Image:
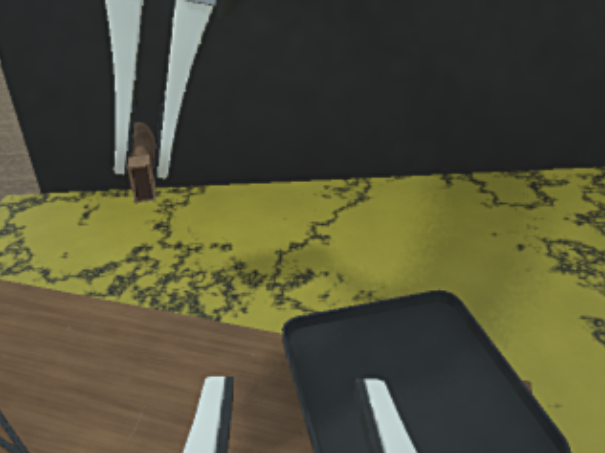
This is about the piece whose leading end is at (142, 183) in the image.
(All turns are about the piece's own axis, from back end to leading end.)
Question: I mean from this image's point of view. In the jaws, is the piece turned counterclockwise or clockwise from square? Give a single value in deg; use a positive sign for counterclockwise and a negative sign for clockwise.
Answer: 14.9
